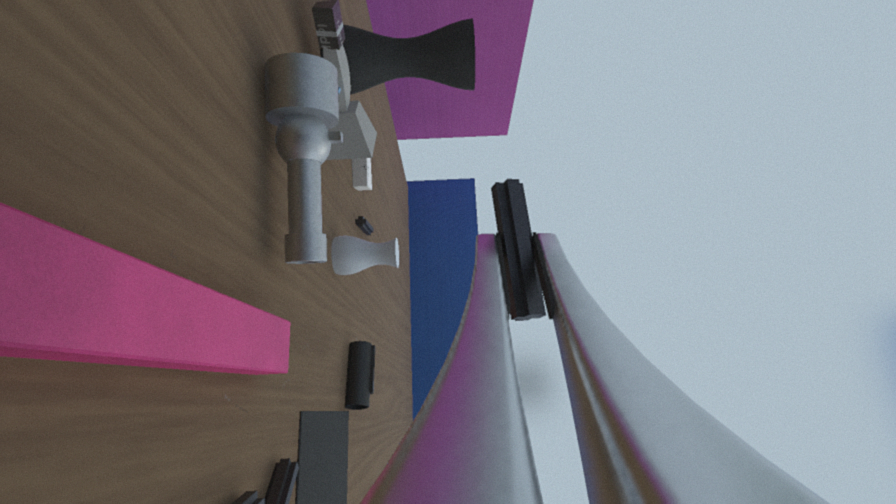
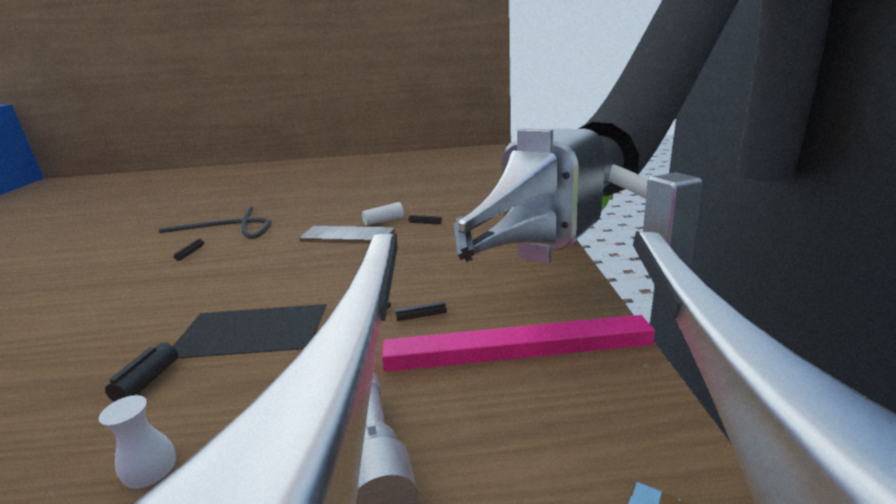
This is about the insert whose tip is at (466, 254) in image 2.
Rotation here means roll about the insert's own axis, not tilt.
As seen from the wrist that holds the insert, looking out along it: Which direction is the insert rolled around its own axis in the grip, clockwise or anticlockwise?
clockwise
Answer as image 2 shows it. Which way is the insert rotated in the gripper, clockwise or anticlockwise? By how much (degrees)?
19° anticlockwise
